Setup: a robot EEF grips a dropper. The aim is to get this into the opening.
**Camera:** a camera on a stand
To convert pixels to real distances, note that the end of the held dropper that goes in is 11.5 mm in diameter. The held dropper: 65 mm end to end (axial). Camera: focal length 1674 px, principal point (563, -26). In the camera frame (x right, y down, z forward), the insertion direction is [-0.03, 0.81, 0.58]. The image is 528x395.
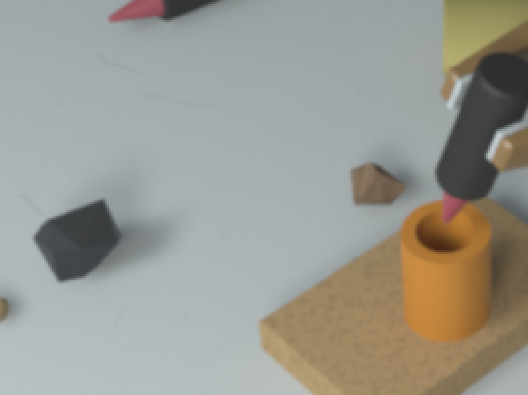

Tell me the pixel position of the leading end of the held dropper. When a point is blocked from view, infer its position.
(445, 219)

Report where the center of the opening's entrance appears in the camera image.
(445, 231)

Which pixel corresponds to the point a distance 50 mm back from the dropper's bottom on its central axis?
(493, 108)

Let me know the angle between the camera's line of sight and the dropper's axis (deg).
39°

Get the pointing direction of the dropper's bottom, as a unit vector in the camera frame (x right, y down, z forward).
[-0.30, 0.69, 0.66]

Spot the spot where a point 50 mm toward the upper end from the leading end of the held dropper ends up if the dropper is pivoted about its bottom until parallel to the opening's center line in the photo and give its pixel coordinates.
(443, 83)

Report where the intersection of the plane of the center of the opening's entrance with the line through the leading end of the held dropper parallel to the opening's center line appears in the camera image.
(446, 234)

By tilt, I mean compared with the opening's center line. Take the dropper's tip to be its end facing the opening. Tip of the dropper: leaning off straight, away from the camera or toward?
Away

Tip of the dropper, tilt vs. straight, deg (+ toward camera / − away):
-10°

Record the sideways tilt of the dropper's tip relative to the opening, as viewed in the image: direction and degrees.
Left, 15°
